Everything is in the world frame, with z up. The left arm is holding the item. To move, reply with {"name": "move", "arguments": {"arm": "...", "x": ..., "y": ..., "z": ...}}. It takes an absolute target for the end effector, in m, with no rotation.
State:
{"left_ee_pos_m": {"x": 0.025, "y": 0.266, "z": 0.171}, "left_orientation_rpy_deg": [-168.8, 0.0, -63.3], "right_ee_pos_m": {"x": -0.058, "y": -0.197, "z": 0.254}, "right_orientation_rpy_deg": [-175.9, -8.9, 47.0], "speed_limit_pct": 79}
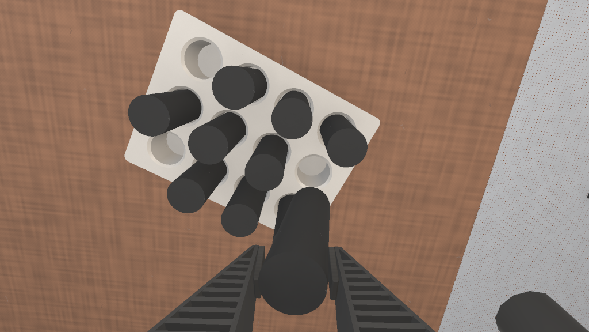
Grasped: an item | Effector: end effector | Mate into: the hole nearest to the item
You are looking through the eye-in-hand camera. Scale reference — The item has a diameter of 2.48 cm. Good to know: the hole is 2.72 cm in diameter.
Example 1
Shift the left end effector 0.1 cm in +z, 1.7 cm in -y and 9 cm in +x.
{"name": "move", "arguments": {"arm": "left", "x": 0.115, "y": 0.249, "z": 0.172}}
